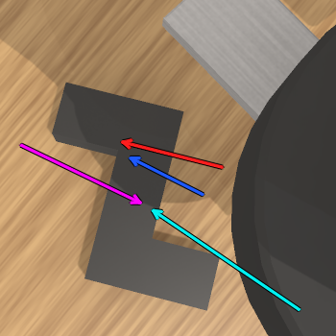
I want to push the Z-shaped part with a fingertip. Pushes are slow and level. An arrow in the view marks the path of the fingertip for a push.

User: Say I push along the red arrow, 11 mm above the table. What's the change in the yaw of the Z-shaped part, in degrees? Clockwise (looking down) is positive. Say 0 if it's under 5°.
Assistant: -31
